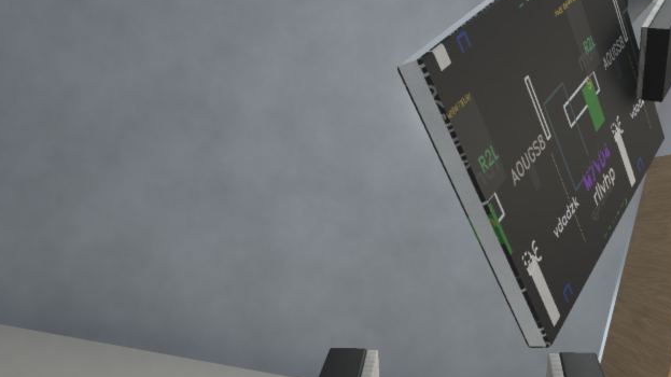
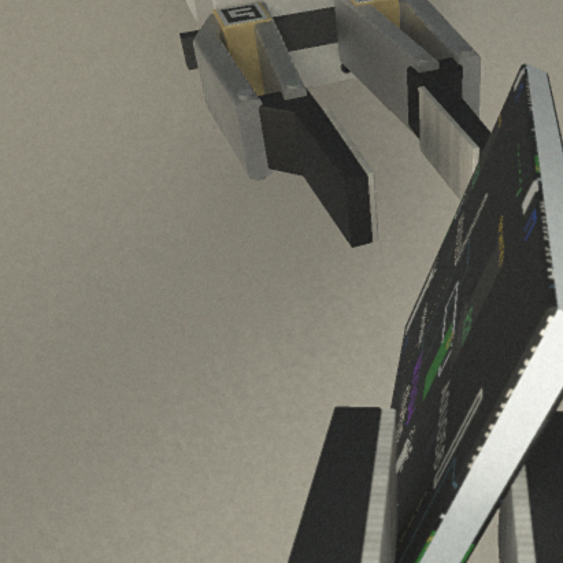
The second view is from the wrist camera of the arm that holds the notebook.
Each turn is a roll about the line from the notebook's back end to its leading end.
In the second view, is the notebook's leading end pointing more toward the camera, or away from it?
away
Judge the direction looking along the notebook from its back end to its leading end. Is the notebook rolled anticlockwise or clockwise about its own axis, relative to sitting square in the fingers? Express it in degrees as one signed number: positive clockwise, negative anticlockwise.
21
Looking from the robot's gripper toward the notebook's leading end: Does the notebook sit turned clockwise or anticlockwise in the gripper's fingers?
clockwise
